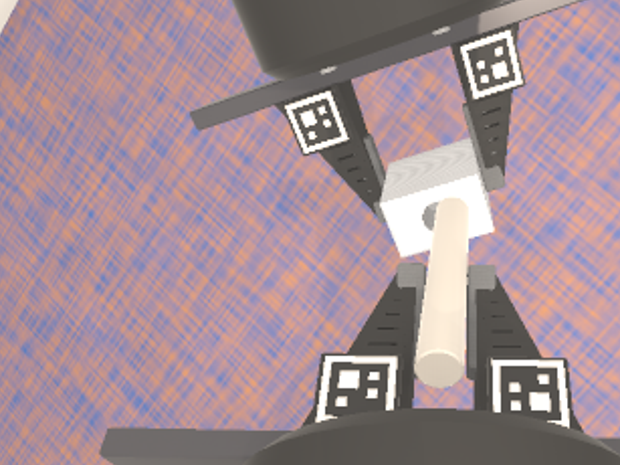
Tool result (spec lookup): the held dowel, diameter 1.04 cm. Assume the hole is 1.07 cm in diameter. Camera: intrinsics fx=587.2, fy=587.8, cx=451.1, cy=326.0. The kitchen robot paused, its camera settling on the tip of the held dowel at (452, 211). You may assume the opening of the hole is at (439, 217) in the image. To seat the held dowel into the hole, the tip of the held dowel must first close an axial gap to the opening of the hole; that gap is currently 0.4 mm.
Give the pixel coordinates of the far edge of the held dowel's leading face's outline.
(452, 225)
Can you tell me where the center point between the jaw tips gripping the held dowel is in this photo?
(446, 271)
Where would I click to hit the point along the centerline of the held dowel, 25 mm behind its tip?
(449, 249)
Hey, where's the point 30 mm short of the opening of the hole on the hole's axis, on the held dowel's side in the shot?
(438, 262)
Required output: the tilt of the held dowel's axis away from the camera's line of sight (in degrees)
24.7
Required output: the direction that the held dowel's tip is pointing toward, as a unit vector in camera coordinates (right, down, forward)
[0.04, -0.58, 0.81]
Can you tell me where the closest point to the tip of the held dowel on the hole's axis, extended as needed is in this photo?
(439, 218)
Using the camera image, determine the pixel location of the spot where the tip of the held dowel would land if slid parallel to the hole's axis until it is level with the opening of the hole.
(452, 211)
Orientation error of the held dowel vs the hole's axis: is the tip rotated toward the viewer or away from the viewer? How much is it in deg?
1.3 degrees toward
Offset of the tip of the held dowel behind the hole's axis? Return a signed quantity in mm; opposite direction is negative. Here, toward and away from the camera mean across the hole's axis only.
-2.1
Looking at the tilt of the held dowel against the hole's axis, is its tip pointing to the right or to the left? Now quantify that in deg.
2.9 degrees right
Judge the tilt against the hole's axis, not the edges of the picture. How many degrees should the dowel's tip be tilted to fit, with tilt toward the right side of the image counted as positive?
-2.9°
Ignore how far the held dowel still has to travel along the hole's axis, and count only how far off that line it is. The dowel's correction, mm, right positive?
-4.3 mm
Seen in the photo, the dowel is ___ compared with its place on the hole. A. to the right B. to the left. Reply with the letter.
A
